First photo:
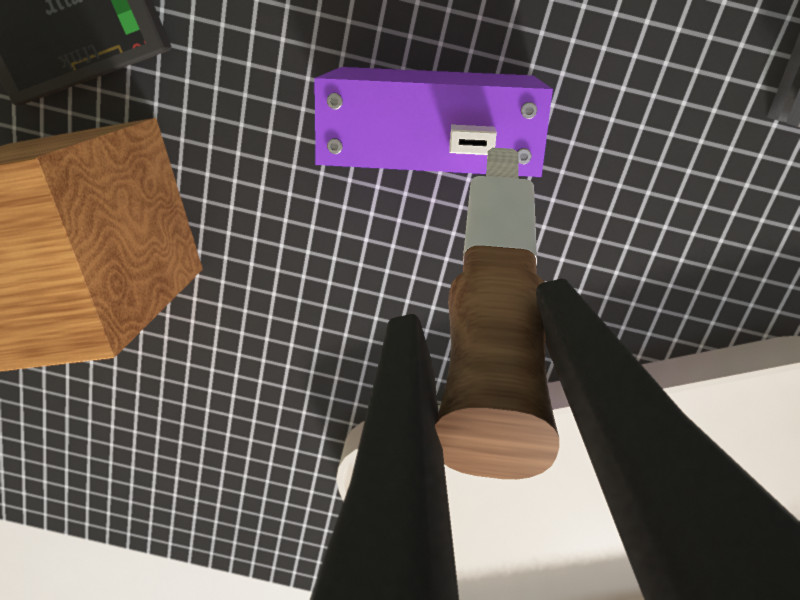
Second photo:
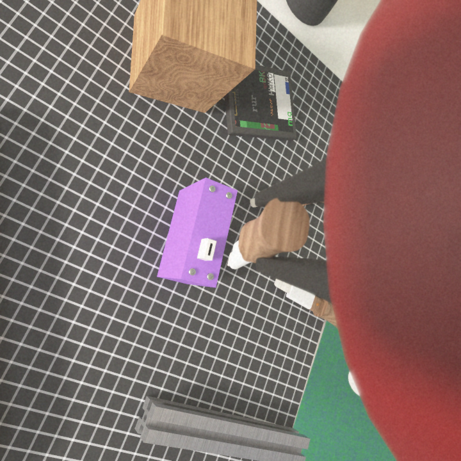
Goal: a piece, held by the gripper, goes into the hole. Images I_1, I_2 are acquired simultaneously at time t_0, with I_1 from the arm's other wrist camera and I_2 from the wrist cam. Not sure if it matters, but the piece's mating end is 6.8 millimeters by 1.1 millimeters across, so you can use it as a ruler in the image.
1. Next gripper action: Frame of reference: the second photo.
Swing the piece's tail end 8 degrees down in the image and 16 degrees away from the camera, pivoting on its tip. Shift the piece 6.4 mm up in the image. Then push it straight in.

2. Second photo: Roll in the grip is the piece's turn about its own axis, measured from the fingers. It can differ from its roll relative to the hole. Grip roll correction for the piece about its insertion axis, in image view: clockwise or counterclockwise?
counterclockwise

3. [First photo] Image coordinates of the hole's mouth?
[472, 142]

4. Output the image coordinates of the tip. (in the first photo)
[502, 149]

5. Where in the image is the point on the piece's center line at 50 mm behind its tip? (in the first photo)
[498, 295]

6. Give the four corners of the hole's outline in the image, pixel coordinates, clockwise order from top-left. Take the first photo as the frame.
[458, 138], [487, 140], [486, 146], [458, 145]

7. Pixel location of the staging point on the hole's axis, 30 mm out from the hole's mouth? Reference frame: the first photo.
[476, 167]

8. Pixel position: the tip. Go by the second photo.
[229, 260]

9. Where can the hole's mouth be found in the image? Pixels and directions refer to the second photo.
[210, 249]

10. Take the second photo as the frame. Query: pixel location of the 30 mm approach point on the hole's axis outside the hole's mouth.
[237, 247]

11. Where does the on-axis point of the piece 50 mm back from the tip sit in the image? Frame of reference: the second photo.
[257, 242]

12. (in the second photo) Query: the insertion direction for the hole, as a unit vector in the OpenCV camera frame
[-0.49, 0.08, 0.87]

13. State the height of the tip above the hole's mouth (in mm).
20.5 mm

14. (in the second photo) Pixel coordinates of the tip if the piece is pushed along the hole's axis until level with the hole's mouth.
[211, 260]

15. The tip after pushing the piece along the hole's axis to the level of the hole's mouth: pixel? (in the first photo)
[497, 134]

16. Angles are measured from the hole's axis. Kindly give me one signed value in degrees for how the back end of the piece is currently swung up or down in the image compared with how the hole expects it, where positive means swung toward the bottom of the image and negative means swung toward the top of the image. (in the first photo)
+18°
